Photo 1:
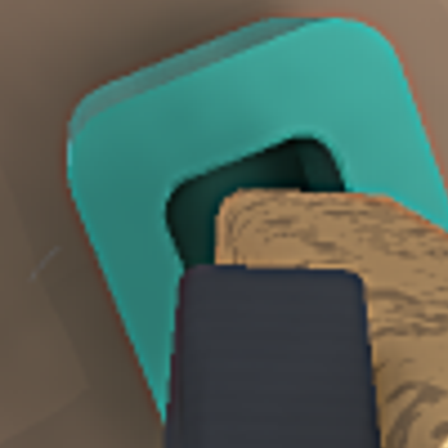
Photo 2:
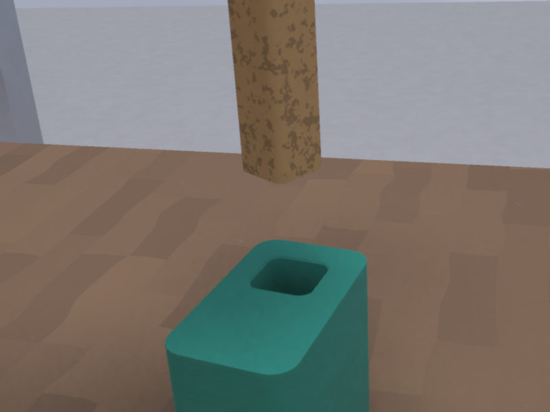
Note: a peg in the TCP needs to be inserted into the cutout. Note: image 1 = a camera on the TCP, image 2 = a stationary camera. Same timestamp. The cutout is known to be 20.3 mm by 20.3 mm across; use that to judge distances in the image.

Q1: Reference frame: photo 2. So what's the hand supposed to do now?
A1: Roll the peg 24.1° counterclockwise, as seen from its tail end. Then slide it straight in.
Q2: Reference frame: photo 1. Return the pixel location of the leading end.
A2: (307,286)
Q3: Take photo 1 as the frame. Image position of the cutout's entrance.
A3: (270,243)
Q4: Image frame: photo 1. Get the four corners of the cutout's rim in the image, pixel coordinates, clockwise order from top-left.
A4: (154,194), (323,125), (385,293), (219,359)
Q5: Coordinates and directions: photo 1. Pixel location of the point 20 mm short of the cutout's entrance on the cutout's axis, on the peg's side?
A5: (289,266)
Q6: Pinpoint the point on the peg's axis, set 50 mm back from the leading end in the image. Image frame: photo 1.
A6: (399,389)
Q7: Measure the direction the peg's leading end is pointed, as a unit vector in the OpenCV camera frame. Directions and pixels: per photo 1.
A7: [-0.02, -0.25, 0.97]
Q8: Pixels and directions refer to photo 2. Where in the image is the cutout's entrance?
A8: (289,274)
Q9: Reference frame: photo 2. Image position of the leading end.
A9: (282,167)
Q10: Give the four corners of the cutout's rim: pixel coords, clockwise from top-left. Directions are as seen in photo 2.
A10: (273,254), (331,264), (307,296), (245,285)
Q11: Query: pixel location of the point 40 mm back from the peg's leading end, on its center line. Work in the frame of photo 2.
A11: (272,29)
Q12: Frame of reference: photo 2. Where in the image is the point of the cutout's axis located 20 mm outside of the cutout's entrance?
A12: (285,216)
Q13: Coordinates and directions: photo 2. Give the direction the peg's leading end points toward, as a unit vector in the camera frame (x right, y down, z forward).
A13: [0.06, 0.90, 0.43]
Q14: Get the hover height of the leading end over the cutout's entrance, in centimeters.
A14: 3.56 cm
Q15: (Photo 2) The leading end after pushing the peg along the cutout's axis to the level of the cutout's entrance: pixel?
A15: (289,274)
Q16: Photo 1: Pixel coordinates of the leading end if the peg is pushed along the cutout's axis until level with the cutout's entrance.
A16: (270,243)
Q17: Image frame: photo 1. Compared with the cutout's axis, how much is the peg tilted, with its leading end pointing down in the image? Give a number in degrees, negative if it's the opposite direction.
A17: -0.5
